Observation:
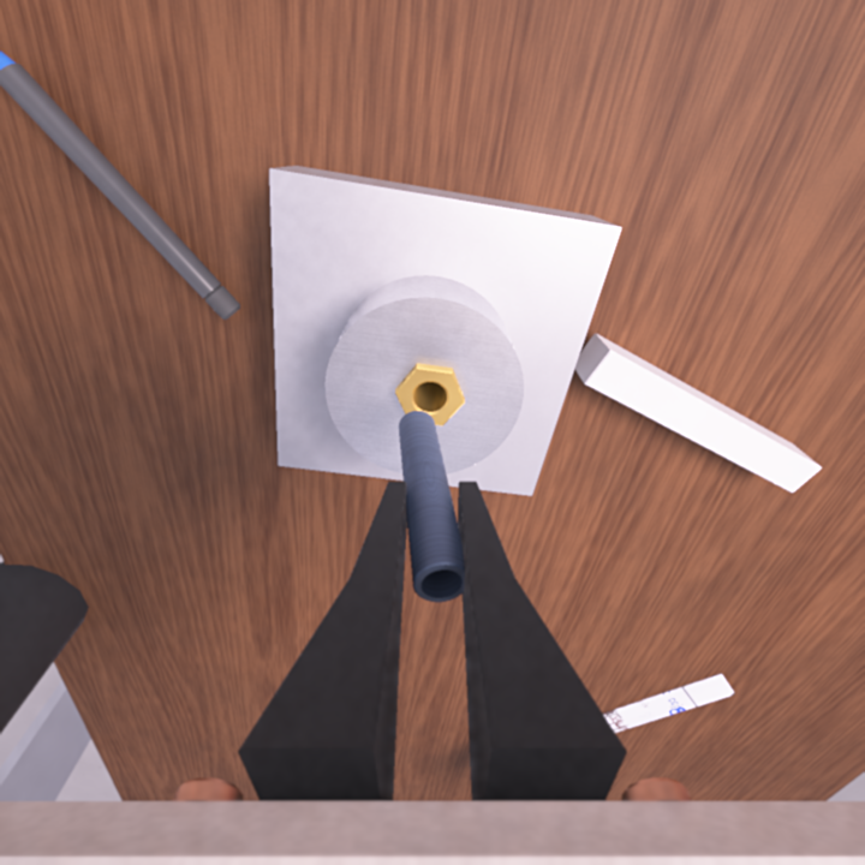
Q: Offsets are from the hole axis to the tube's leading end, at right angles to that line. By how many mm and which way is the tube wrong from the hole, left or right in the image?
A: 3.4 mm left

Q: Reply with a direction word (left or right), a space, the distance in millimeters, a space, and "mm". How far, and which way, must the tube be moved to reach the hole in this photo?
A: right 3.4 mm

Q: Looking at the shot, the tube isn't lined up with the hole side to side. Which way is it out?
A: Left

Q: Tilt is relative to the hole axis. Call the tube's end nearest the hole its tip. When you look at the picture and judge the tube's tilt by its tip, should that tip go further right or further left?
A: The tip should go further right.

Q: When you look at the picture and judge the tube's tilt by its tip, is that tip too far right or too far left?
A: The tip is too far left.
